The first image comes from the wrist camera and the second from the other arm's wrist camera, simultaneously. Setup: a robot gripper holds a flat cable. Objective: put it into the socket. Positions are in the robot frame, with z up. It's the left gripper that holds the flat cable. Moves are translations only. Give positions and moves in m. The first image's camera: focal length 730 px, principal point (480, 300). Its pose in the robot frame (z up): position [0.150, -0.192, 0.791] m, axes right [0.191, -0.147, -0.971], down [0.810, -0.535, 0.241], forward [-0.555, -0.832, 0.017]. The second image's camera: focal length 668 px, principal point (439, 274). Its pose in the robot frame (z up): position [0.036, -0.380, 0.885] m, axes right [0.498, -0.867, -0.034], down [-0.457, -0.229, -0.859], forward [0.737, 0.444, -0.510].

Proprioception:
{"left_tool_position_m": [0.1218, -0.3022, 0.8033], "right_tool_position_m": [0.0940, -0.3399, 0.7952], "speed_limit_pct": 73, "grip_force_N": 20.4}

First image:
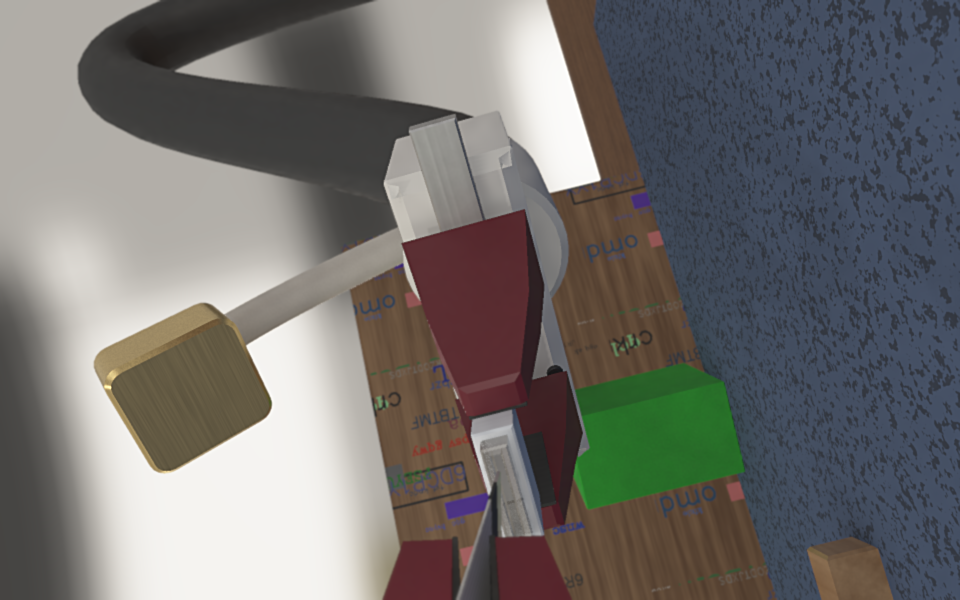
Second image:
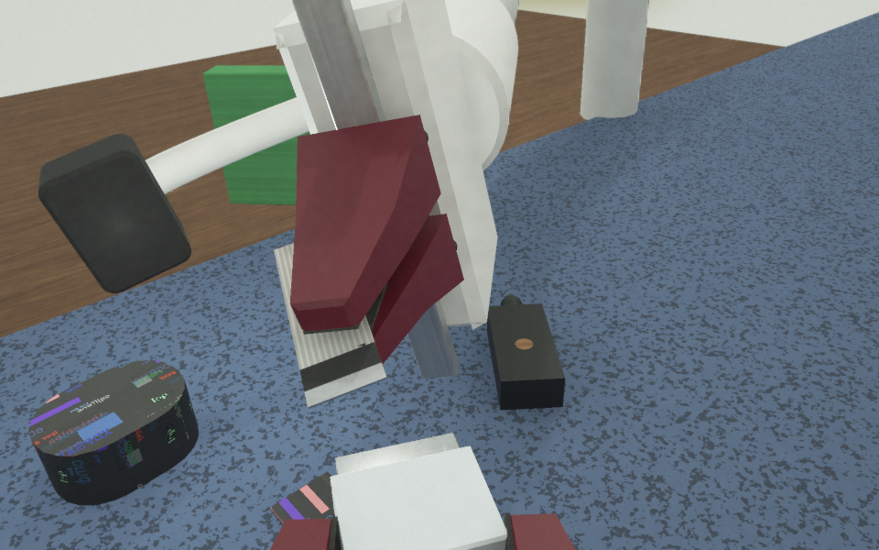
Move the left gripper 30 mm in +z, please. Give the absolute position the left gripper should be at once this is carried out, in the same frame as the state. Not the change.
[0.1218, -0.3022, 0.8333]

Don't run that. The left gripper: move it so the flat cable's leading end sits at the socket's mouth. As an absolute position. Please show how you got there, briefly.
Now at [0.1218, -0.3022, 0.8033]
Move by [-0.0082, -0.0164, -0.0013]
x: 0.1218 - 0.0082 = 0.1136
y: -0.3022 - 0.0164 = -0.3186
z: 0.8033 - 0.0013 = 0.8020
So: [0.1136, -0.3186, 0.8020]
